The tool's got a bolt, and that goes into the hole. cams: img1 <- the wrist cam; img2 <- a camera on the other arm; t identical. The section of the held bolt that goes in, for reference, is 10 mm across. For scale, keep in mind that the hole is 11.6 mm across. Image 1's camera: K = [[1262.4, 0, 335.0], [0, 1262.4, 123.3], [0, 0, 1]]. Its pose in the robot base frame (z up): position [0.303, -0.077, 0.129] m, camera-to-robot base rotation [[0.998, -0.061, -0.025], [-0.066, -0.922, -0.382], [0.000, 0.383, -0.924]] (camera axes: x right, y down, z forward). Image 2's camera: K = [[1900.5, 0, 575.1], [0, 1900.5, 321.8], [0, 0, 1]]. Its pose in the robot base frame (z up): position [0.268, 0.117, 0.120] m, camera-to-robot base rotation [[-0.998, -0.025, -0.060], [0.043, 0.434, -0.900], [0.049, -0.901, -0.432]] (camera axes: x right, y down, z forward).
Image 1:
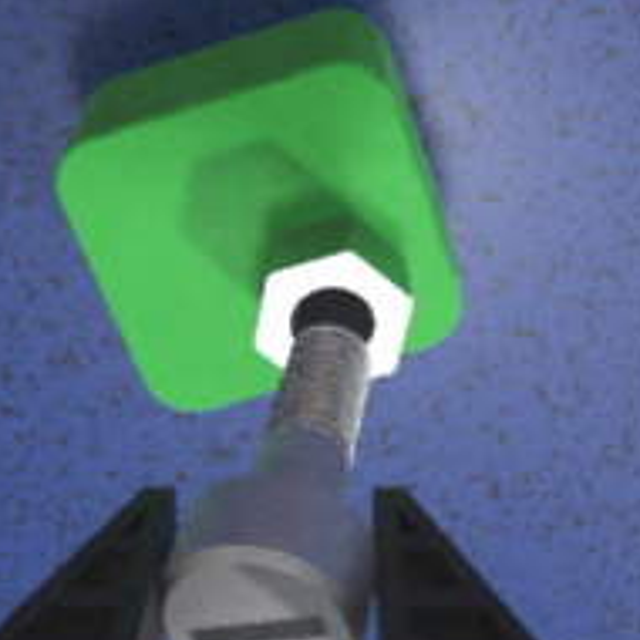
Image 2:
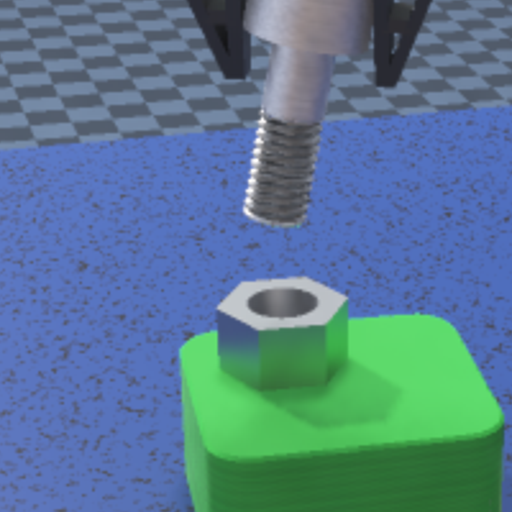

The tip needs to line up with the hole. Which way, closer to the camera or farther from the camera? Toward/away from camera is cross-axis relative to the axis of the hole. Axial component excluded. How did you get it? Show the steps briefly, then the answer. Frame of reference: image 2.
Image 2: tip at (274, 216), hole at (282, 302)
Image 1: tip at (331, 357), hole at (332, 324)
Let g be the gap along the axis, d the offset away from image 2's camera, and s the offset to the right in image 2
s ≈ -1.0 mm
In image 2 it looks 13.3 mm out along the axis: 0.91 g + 0.43 d = 13.3
In image 1 it looks 3.8 mm out along the axis: 0.52 g + 0.84 d + 0.15 s = 3.8
Solving: g = 17.5 mm, d = -6.1 mm
=> farther

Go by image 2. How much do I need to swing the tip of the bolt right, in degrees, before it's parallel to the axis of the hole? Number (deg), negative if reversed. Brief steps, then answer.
Tip at (274, 216)
30 mm back along its center line: (307, 29)
If it were straight, that would be at (270, 29)
The difference has a component of 37.2 px right
At about 6.8 px/mm, that's 37.2 / 6.8 = 5.5 mm
Its back end leans asin(5.5 / 30) = 11° that way, so its tip points left
=> 11

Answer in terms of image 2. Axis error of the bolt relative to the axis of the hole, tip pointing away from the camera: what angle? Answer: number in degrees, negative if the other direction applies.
-4

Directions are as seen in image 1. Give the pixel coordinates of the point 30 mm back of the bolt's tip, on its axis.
(277, 557)

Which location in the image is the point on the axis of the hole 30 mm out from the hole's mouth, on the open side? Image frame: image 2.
(279, 127)

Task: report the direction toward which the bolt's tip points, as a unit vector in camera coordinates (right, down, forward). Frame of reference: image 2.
[-0.22, 0.92, 0.34]

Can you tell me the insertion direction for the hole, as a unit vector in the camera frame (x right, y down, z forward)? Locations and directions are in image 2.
[-0.05, 0.90, 0.43]

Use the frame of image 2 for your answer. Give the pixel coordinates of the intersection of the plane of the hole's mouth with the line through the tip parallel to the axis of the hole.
(276, 319)

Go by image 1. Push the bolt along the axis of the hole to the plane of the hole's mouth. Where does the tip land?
(332, 280)
